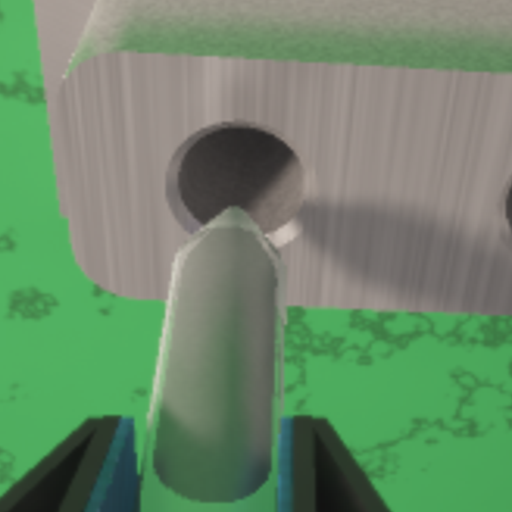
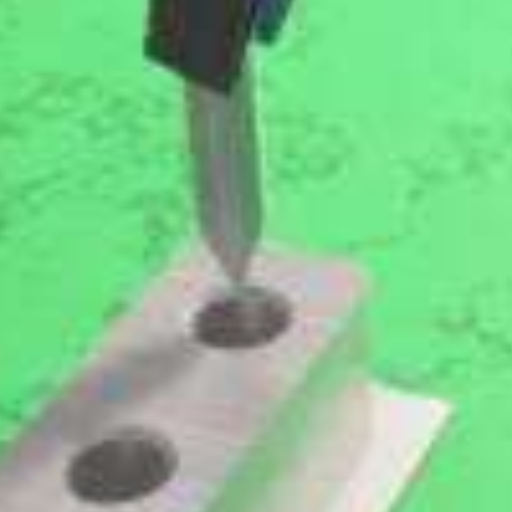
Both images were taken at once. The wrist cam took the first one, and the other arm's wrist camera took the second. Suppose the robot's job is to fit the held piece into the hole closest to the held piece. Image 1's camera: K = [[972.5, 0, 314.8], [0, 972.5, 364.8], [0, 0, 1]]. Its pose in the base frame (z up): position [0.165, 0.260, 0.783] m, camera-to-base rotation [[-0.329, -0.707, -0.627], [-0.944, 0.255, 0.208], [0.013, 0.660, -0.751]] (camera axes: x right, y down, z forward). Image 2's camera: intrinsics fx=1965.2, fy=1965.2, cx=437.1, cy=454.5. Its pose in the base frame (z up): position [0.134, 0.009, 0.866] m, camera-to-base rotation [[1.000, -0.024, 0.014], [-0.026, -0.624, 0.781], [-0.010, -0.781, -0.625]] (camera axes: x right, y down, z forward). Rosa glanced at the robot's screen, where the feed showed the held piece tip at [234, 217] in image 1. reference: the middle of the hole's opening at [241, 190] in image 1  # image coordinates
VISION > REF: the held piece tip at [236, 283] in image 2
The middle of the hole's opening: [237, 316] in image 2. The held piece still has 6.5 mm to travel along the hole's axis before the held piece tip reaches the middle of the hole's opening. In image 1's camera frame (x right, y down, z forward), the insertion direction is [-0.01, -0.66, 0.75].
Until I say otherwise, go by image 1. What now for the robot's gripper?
It's lined up and straight, so slide it straight in.
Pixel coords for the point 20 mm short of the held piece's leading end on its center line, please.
[225, 318]
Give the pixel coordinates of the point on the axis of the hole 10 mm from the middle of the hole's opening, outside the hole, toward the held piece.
[238, 234]
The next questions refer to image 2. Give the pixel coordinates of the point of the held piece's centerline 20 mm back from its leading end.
[227, 181]
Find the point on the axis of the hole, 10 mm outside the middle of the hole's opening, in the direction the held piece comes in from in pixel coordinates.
[233, 267]
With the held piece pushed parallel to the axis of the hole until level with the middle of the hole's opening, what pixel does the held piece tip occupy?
[239, 314]
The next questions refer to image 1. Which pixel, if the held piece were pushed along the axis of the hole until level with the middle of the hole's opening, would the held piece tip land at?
[237, 190]
